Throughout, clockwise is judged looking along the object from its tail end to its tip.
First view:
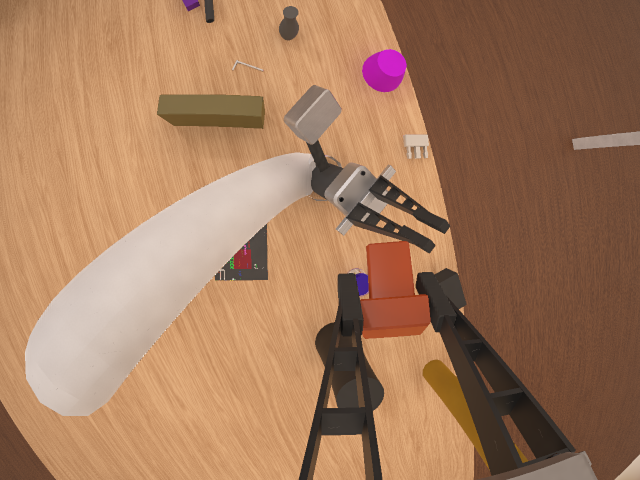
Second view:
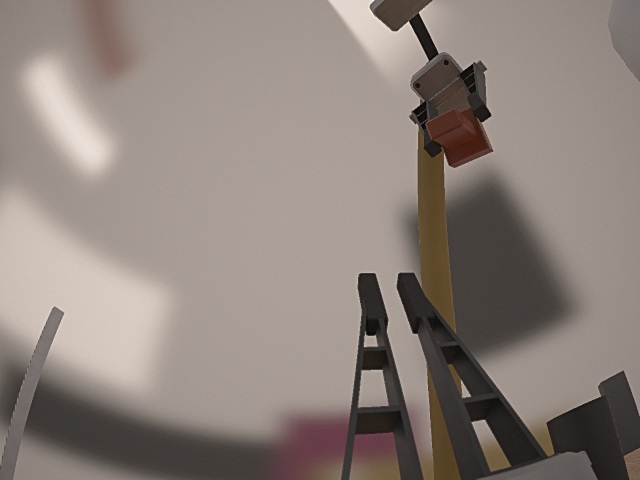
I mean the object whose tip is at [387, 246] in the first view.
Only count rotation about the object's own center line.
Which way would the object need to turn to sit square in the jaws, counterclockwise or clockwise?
Clockwise
